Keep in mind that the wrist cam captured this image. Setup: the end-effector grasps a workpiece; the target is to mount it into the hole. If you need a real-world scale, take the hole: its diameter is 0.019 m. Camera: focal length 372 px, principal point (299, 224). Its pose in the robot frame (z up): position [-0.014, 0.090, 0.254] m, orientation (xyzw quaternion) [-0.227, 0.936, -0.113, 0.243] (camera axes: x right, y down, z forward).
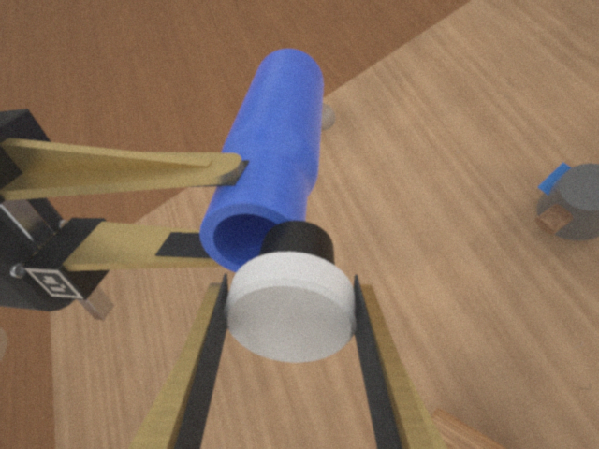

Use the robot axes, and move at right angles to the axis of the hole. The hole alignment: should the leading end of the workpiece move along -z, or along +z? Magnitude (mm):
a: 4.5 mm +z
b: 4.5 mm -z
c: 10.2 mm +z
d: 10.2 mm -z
a

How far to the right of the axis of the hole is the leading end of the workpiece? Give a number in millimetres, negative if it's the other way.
11.6

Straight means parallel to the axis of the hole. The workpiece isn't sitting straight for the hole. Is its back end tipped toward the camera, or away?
Toward

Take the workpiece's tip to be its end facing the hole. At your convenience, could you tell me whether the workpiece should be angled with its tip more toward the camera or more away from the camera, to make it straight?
Toward

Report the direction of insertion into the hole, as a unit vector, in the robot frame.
[0.57, -0.68, -0.46]

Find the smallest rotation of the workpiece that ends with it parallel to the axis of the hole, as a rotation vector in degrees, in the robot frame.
[-2, -1, -1]

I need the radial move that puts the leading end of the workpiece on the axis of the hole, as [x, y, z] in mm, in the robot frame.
[9.6, 4.9, 4.5]

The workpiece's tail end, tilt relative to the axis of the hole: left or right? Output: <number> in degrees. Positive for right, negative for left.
-1

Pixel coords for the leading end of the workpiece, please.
(298, 248)

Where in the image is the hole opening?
(251, 243)

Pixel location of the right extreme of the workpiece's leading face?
(332, 254)

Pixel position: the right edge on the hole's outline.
(288, 249)

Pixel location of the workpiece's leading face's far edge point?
(292, 272)

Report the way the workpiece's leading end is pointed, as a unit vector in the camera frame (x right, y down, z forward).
[0.07, -0.62, 0.78]

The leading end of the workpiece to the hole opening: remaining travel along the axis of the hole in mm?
0.8 mm

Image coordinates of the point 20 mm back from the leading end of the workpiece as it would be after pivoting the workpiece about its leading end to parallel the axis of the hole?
(290, 317)

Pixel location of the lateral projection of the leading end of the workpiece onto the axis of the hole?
(250, 245)

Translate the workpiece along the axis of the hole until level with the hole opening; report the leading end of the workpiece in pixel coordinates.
(298, 246)
